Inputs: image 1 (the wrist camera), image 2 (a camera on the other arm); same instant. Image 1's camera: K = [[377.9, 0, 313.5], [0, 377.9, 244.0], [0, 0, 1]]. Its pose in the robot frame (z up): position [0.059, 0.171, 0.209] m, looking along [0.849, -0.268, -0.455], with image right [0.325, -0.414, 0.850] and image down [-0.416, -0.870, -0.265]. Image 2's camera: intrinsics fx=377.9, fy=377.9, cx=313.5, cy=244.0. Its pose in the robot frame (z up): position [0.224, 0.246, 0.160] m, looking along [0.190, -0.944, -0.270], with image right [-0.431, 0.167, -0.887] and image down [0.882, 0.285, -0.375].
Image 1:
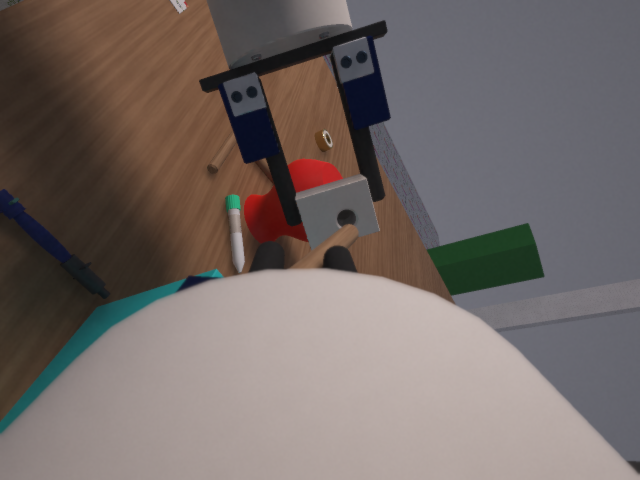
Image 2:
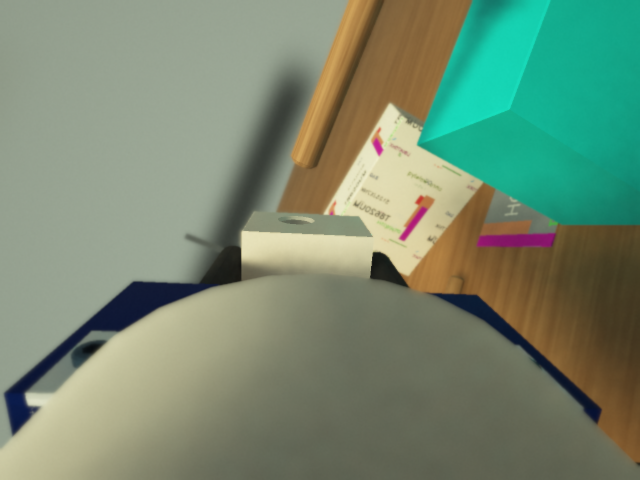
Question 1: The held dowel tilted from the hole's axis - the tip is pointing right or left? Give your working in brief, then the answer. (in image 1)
Tip at [349, 233]
50 mm back along its center line: [319, 260]
If it were straight, that would be at [365, 267]
The difference has a component of 45.8 px left
At about 2.68 px/mm, that's 45.8 / 2.68 = 17.1 mm
Its tail end leans asin(17.1 / 50) = 20° that way, so its tip points right
=> Right
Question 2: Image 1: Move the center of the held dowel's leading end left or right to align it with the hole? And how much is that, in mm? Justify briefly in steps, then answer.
Tip at [349, 233], hole at [346, 219]
Gap along the axis ≈ 18.3 mm
Pushed straight in, it lands at [345, 224]
Its miss has a component of 0.8 px left
Scale that way ≈ 1.84 px/mm
Offset = 0.8 / 1.84 = 0.4 mm
=> 0.4 mm right
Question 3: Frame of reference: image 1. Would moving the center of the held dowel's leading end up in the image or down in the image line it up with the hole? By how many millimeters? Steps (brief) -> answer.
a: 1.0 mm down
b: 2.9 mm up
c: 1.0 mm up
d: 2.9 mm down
Tip at [349, 233], hole at [346, 219]
Gap along the axis ≈ 18.3 mm
Pushed straight in, it lands at [345, 224]
Its miss has a component of 5.2 px down in the image
Scale that way ≈ 1.8 px/mm
Offset = 5.2 / 1.8 = 2.9 mm
=> b
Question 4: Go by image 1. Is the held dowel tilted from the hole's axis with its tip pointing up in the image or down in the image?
Down
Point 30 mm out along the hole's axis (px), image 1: [353, 233]
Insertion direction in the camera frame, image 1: [-0.03, -0.28, 0.96]
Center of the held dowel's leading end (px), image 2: [302, 164]
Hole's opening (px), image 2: [296, 220]
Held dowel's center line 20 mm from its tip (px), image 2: [325, 105]
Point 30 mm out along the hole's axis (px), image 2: [300, 128]
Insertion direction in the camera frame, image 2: [-0.06, 0.96, 0.28]
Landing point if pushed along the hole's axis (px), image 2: [299, 218]
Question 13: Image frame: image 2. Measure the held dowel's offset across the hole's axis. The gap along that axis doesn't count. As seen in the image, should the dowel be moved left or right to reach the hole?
Left
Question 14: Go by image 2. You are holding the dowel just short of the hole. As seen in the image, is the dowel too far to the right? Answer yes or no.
Yes
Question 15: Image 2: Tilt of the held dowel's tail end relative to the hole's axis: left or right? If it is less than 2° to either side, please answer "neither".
Right
